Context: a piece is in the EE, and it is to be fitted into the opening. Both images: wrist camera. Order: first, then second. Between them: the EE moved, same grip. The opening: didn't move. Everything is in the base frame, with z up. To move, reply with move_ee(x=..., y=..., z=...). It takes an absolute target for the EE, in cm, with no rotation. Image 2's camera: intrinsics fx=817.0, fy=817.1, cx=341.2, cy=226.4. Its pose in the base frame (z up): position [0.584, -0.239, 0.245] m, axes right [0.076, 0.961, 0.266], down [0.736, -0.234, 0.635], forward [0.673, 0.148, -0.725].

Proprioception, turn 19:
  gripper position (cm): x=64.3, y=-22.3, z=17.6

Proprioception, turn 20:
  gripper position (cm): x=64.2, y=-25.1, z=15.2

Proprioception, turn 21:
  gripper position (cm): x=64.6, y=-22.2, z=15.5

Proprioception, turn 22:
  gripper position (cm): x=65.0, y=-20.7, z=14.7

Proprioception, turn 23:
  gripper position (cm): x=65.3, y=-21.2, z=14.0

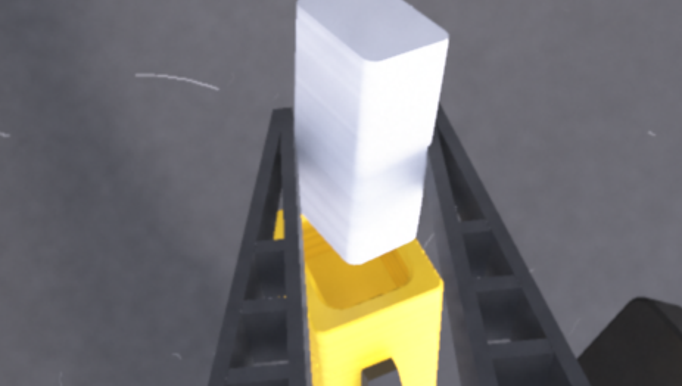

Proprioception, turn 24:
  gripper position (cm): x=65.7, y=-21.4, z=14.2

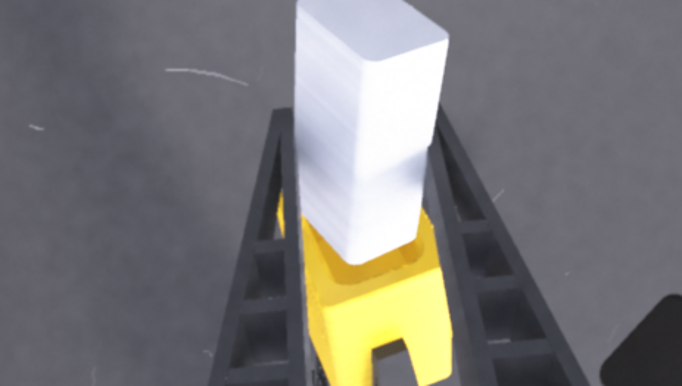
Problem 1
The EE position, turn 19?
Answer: x=64.3, y=-22.3, z=17.6
